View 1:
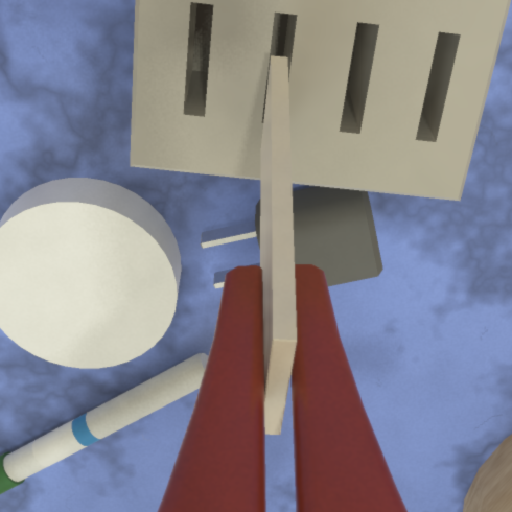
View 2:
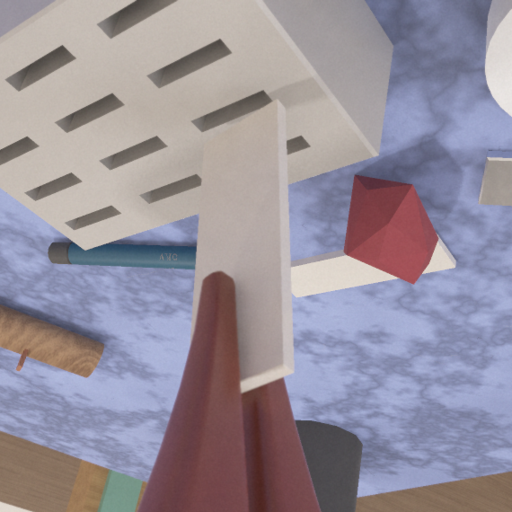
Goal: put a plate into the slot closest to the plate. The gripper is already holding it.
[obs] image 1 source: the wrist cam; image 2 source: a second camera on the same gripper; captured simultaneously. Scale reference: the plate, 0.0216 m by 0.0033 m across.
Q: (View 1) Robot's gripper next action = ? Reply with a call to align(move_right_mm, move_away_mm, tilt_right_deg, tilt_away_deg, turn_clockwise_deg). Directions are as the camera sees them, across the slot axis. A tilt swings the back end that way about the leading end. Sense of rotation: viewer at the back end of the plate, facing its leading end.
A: align(1.3, -4.8, 1, -13, 1)
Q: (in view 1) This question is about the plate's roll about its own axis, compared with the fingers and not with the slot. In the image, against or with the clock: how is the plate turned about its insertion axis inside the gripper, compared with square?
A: with the clock
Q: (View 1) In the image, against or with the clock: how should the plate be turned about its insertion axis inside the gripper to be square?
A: against the clock
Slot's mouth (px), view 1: [278, 70]
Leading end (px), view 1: [273, 104]
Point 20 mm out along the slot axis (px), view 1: [280, 105]
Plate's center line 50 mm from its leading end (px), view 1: [275, 279]
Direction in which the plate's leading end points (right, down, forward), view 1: [-0.01, -0.72, 0.69]
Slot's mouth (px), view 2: [231, 112]
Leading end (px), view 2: [243, 126]
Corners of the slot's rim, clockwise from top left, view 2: [190, 121], [263, 89], [274, 102], [201, 132]
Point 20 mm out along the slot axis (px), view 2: [214, 175]
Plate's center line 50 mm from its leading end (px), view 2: [240, 289]
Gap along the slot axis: 6.1 mm
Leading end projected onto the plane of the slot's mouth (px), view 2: [248, 107]
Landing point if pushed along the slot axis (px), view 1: [273, 94]
